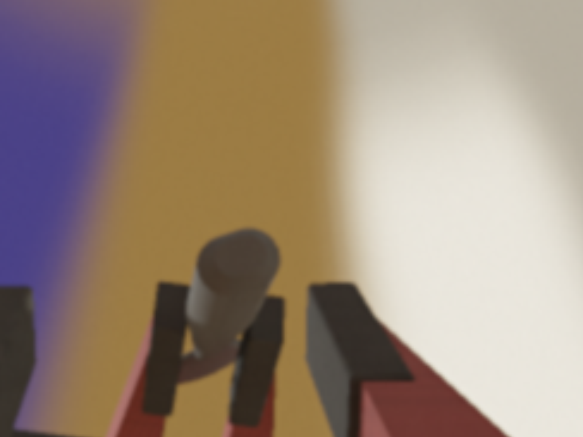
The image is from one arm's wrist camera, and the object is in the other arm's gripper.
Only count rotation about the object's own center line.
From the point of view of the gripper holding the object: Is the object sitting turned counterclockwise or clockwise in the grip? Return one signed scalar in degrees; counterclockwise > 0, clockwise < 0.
-27

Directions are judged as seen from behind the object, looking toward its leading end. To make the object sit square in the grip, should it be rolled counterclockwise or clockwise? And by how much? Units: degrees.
Counterclockwise, 27 degrees
